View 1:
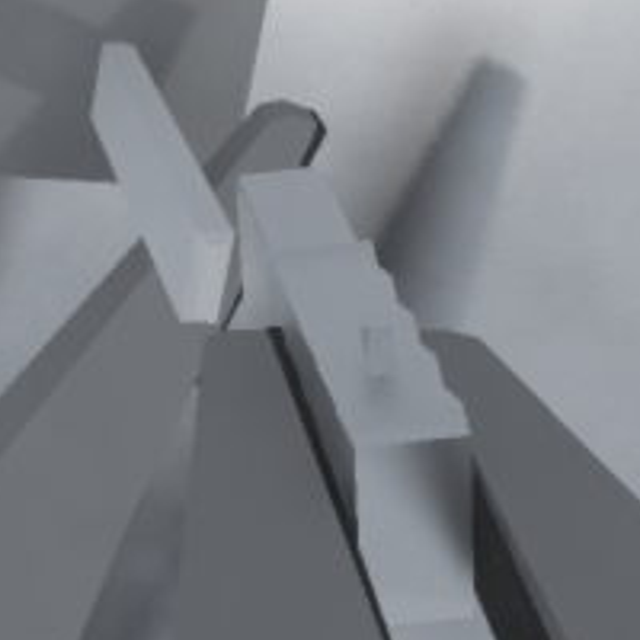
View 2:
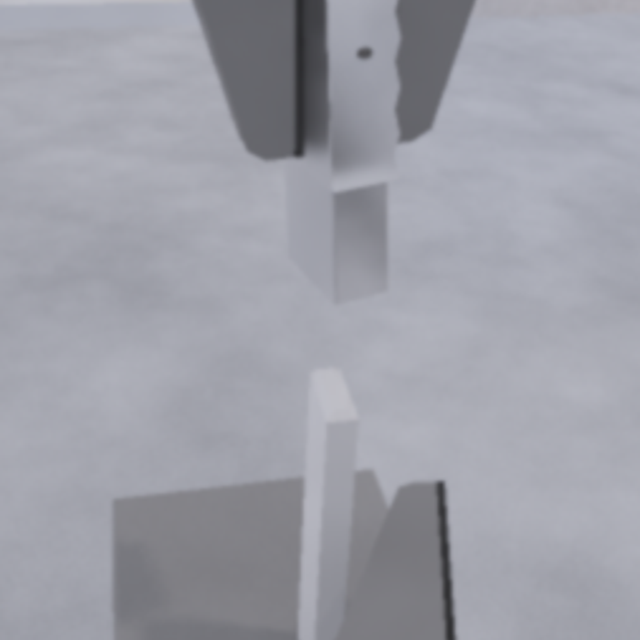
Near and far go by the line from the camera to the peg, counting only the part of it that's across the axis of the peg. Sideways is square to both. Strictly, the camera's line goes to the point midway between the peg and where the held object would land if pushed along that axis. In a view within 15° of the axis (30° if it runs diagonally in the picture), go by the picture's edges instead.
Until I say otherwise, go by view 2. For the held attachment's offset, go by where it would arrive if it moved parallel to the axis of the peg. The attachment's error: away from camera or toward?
Away from the camera.

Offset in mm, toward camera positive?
-12.4 mm

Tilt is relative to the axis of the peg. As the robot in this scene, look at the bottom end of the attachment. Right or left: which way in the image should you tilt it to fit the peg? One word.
left

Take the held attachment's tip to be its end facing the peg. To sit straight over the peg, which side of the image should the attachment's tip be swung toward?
Left

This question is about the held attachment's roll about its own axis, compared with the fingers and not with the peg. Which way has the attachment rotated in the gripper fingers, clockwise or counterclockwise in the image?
Counterclockwise

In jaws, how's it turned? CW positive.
-8°

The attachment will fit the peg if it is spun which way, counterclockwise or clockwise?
clockwise

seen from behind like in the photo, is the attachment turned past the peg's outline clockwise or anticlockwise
anticlockwise

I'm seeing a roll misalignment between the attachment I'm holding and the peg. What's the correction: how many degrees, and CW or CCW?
13° CW
